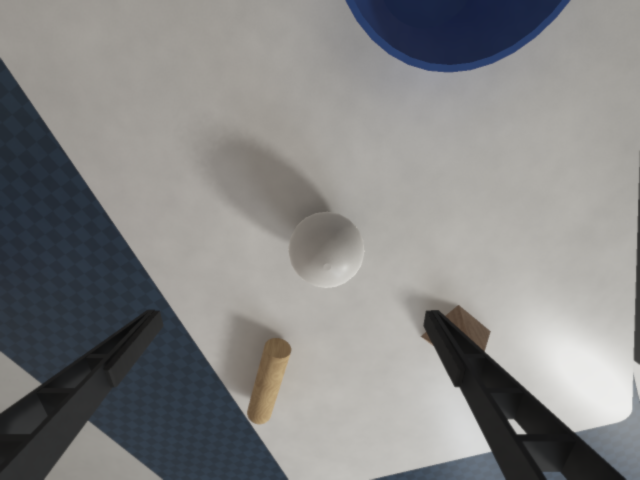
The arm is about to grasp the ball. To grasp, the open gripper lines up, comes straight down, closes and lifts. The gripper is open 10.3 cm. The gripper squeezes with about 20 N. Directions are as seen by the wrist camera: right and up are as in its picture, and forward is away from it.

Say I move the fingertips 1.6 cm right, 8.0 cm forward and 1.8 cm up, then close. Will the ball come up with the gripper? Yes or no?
No

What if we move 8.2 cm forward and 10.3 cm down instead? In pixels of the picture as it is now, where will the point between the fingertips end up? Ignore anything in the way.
(304, 438)

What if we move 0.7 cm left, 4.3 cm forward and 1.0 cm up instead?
(288, 278)
